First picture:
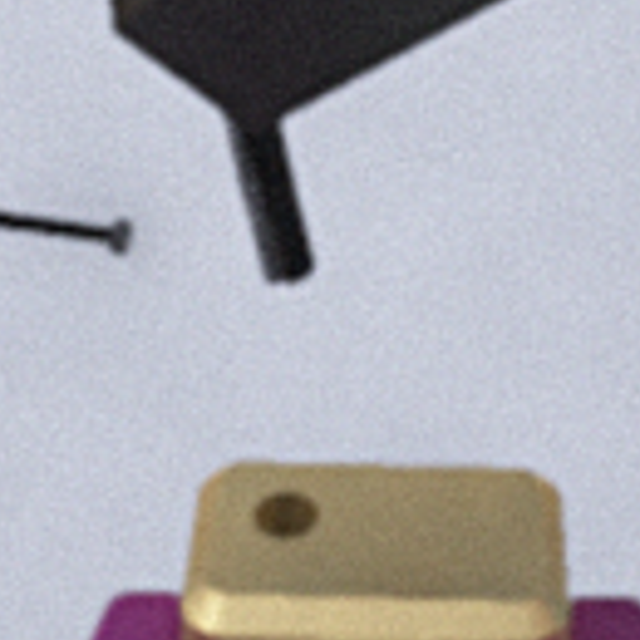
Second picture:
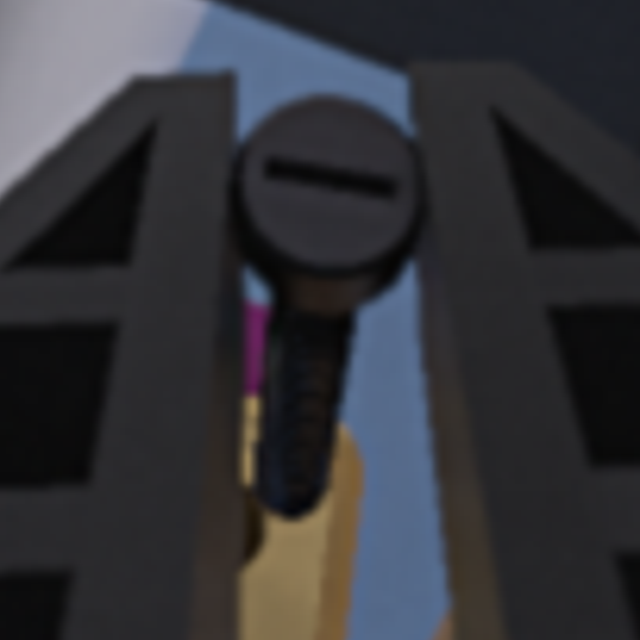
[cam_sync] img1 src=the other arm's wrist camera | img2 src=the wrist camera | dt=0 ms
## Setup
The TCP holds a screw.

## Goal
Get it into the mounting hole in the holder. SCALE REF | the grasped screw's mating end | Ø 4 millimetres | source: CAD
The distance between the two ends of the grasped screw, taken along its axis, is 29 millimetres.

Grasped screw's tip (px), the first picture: (289, 271)
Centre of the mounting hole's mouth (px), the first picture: (286, 514)
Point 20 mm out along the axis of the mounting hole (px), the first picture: (281, 290)
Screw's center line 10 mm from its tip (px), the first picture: (260, 152)
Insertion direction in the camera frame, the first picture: [-0.01, 0.90, 0.44]
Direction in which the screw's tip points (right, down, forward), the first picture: [0.18, 0.89, 0.42]
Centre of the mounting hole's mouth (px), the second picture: (224, 524)
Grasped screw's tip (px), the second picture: (289, 479)
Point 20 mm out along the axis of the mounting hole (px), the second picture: (219, 455)
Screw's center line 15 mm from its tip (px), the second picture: (308, 343)
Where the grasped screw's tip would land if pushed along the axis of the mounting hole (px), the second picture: (284, 542)
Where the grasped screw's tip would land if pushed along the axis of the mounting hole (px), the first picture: (293, 482)
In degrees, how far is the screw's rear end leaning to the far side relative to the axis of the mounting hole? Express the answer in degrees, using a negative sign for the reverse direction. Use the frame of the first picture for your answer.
2
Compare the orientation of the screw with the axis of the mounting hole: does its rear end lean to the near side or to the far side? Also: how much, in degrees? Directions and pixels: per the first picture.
2° to the far side
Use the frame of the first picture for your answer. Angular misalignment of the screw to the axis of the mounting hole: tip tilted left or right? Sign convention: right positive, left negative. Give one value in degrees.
11
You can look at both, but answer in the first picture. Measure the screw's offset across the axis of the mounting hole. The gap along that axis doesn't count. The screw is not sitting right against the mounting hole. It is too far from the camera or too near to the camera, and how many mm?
Too far from the camera, by 3 mm.
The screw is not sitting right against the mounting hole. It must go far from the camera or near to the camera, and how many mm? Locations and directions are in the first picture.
Near to the camera, by 3 mm.
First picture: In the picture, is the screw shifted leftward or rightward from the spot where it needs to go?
It's shifted rightward.
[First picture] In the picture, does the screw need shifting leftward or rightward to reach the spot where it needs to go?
It needs shifting leftward.
